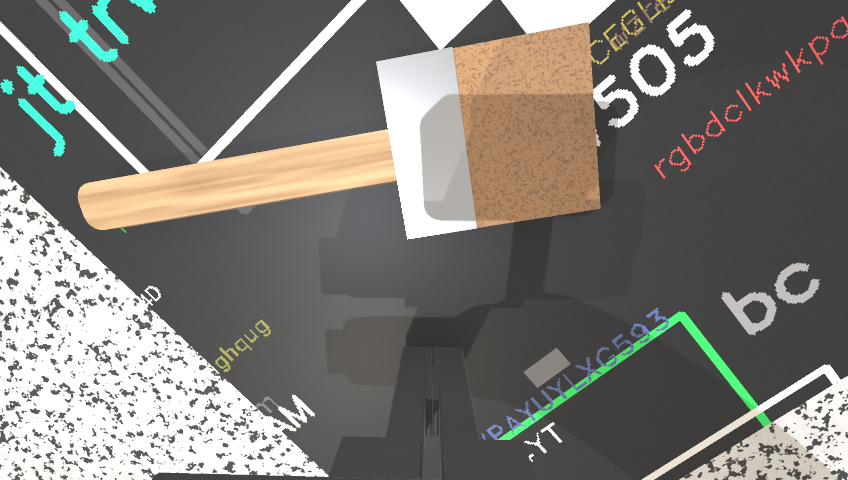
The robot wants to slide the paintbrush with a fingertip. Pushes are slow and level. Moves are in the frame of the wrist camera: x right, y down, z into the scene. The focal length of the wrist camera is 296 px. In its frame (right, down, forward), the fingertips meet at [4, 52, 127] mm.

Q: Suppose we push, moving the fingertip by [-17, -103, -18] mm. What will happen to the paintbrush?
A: It slides along with almost no turn.
